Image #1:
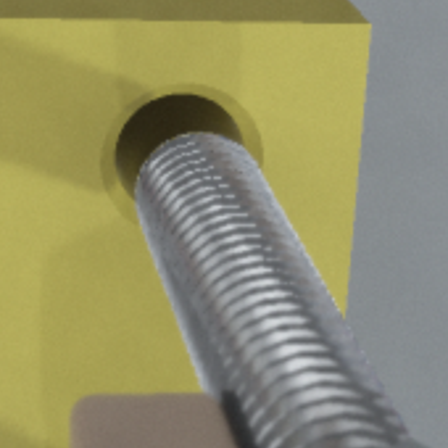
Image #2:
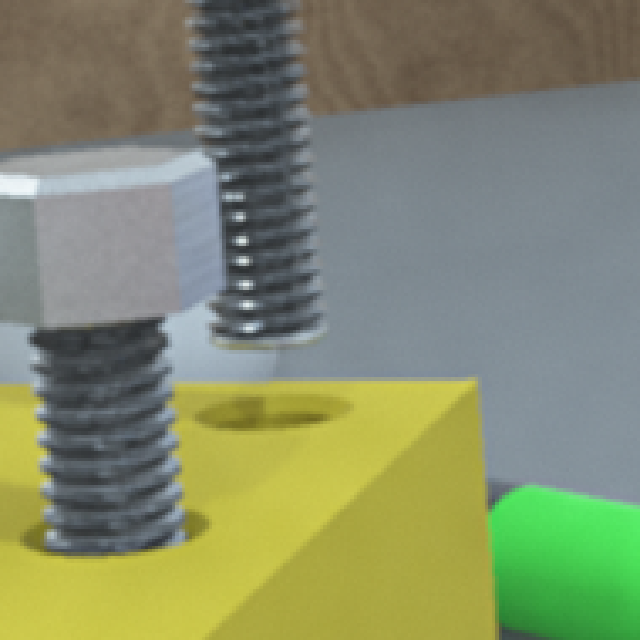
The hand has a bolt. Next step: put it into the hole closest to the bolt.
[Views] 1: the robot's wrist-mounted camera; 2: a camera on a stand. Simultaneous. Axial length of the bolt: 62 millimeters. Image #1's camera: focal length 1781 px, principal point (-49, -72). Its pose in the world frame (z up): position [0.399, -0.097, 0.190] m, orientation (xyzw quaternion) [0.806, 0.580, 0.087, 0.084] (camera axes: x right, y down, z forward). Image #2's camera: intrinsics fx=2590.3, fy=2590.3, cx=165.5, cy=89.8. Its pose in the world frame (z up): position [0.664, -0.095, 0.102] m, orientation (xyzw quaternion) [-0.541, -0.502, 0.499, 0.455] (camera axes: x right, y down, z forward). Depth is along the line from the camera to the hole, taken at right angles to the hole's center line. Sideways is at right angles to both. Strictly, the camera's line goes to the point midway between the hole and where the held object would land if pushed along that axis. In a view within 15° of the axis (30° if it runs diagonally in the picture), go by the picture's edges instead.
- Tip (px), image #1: (196, 190)
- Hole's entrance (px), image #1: (182, 160)
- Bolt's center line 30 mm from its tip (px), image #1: (285, 379)
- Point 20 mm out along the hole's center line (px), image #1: (230, 266)
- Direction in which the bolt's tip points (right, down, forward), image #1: [-0.05, -0.24, 0.97]
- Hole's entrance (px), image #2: (273, 411)
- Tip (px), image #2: (268, 339)
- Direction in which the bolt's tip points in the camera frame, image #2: [0.08, 0.99, 0.09]
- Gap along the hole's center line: 6.0 mm
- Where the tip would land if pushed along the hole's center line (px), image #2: (274, 412)
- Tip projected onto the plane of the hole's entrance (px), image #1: (183, 161)
